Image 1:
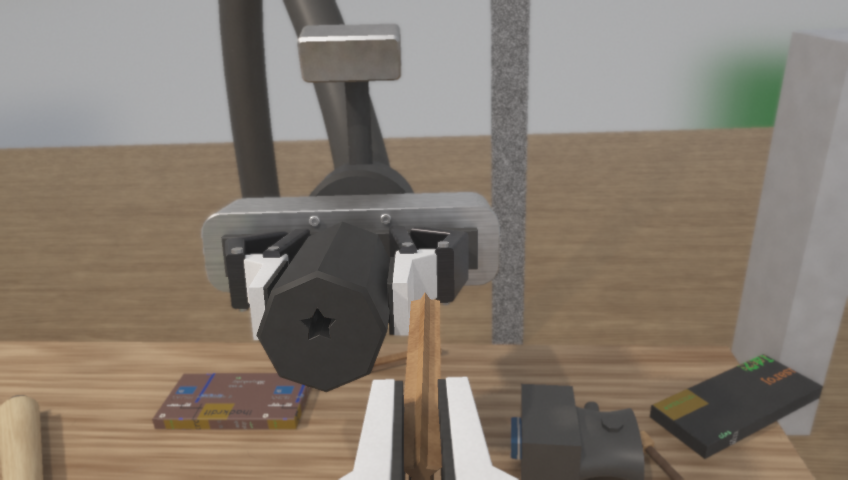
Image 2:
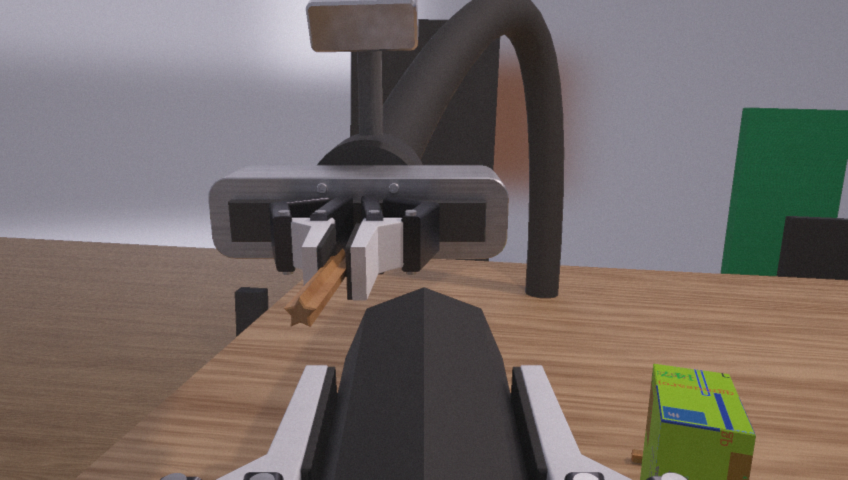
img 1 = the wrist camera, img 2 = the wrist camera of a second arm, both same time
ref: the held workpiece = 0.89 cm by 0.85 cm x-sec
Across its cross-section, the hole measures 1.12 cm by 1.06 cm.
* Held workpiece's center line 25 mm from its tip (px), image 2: [319, 289]
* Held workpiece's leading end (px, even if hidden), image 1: [425, 304]
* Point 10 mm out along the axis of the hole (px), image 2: [426, 325]
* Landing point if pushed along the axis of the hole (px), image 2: [297, 320]
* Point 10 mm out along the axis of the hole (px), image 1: [313, 338]
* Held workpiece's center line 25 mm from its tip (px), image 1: [424, 352]

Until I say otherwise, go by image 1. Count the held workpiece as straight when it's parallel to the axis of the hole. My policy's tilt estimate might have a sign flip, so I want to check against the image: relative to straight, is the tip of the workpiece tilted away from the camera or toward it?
The tip is tilted toward the camera.
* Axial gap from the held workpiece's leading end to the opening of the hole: 3.3 mm
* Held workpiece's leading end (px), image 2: [299, 314]

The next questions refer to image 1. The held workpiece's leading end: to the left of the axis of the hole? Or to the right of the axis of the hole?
Right

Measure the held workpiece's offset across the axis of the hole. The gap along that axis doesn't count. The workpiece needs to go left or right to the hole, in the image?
Left
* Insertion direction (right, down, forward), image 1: [-0.02, -0.25, 0.97]
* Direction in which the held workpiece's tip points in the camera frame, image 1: [0.02, -0.43, 0.90]
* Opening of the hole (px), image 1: [318, 325]
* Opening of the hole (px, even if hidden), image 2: [426, 344]

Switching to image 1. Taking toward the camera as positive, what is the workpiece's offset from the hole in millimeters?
14.3 mm

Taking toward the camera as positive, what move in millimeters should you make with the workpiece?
-14.3 mm
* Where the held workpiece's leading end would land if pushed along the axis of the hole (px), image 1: [425, 300]

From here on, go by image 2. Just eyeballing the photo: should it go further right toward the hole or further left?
It should go further right.

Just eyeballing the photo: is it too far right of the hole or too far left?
It's too far left.
